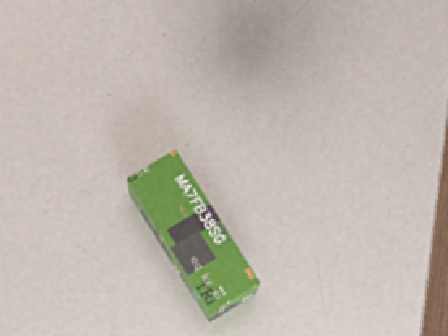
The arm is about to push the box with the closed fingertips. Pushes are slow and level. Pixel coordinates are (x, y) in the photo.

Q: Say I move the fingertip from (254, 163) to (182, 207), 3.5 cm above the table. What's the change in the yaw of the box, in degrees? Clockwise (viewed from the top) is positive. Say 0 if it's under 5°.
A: -26
